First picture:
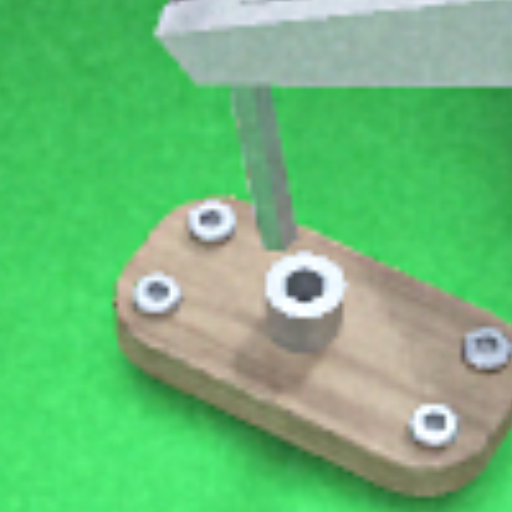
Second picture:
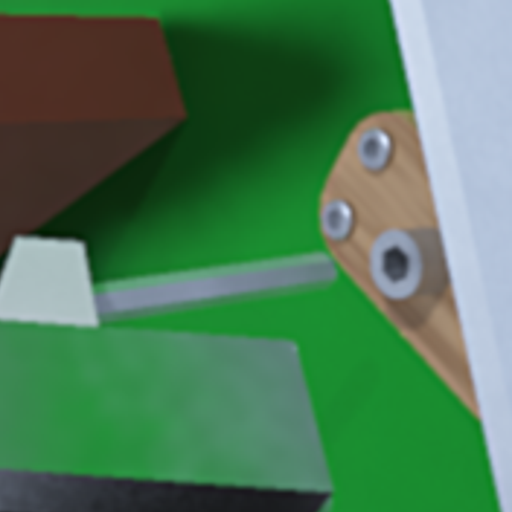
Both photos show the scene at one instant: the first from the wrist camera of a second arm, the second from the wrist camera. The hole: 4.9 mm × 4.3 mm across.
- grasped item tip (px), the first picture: (278, 237)
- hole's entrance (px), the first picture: (304, 285)
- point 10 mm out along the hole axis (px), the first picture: (308, 222)
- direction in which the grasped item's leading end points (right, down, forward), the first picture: [0.16, 0.42, 0.89]
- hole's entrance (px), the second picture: (395, 264)
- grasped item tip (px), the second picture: (327, 270)
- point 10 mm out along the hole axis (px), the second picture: (334, 271)
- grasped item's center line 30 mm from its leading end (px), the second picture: (101, 303)
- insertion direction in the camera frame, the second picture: [0.83, -0.10, 0.55]
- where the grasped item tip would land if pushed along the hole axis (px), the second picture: (377, 264)
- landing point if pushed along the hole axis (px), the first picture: (276, 289)

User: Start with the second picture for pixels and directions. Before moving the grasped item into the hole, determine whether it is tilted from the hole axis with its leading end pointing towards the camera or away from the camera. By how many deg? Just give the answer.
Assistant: towards, 9 degrees

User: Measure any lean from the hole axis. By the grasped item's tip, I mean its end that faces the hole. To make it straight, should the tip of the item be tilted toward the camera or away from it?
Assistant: The tip should be tilted 9° away from the camera.

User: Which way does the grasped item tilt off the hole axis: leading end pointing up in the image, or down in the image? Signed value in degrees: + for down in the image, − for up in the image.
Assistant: -1

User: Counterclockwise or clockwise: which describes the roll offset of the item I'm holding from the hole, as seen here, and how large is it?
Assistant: Counterclockwise, 15°.

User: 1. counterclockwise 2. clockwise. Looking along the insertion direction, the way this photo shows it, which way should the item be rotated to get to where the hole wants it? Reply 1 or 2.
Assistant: 2

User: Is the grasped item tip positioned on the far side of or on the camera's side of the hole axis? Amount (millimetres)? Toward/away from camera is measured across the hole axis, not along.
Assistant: far side, 3 mm

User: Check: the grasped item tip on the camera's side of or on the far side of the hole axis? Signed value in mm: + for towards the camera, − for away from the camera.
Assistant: -3

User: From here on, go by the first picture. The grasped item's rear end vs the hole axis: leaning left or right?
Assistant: left
